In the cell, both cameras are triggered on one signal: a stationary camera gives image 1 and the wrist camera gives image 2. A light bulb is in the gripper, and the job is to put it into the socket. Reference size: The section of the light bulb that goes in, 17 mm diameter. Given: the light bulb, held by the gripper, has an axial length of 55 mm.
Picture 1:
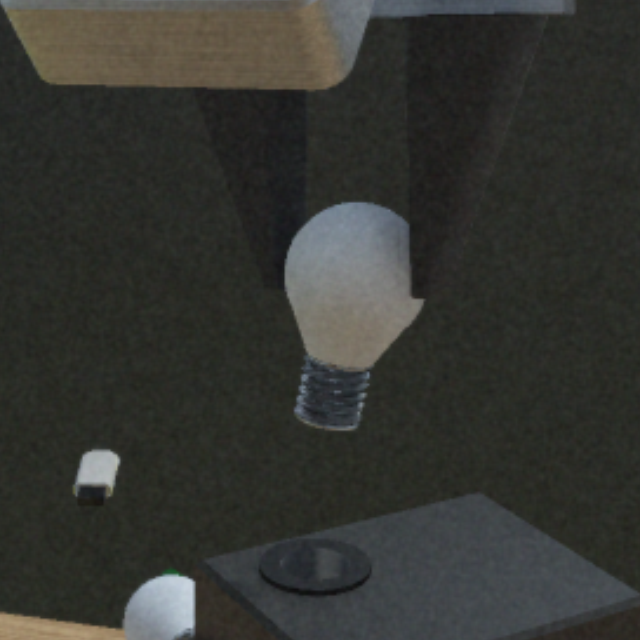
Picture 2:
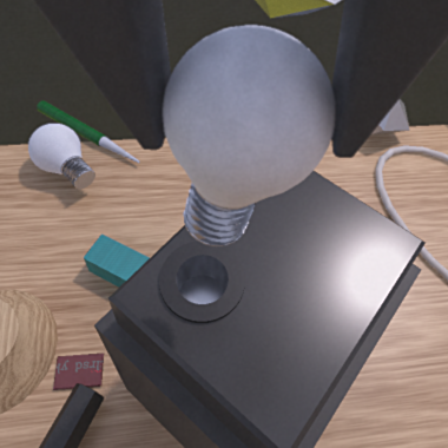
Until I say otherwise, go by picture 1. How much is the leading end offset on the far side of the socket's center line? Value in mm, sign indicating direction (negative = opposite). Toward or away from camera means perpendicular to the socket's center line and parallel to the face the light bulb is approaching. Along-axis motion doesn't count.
-2.5

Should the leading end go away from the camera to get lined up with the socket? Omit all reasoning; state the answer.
yes

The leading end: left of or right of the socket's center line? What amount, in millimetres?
right, 1.9 mm

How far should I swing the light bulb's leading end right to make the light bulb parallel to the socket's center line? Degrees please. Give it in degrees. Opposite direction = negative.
9.9

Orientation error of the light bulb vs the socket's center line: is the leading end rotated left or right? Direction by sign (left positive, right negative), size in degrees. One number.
9.9
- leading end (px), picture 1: (326, 419)
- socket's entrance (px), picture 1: (315, 563)
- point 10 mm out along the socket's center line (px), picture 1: (316, 527)
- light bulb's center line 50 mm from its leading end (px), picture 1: (366, 226)
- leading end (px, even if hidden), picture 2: (214, 221)
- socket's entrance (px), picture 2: (202, 278)
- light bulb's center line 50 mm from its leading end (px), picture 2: (263, 65)
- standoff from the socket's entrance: 40.8 mm
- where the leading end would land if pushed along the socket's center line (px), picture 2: (210, 283)
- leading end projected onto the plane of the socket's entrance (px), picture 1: (322, 568)
